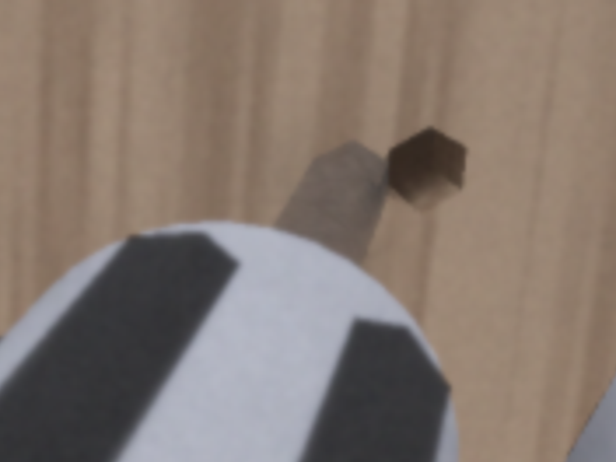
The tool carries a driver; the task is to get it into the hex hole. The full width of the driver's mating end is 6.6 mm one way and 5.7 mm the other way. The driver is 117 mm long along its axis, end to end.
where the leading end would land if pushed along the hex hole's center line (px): (346, 175)

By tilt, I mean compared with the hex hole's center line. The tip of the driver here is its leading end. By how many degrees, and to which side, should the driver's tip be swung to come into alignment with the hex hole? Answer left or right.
22 degrees, left

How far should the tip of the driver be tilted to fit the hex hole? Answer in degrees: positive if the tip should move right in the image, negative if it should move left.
-22°
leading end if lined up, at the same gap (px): (429, 174)
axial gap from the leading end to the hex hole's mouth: 1.1 mm
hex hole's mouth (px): (425, 170)

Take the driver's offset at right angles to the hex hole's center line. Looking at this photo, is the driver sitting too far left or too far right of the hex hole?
It's sitting too far left.

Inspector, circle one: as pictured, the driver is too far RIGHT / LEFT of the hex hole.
Left

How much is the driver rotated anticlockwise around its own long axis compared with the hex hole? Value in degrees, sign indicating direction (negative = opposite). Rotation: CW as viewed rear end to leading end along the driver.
0
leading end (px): (350, 179)

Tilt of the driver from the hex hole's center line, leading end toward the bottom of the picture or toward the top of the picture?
down

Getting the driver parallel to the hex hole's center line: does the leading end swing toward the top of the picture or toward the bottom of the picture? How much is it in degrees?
up, 2°
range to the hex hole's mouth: 16.5 cm

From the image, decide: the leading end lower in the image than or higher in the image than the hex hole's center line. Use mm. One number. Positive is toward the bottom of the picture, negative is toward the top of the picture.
+0.4

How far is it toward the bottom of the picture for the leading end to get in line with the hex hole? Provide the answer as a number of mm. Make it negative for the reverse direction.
-0.4
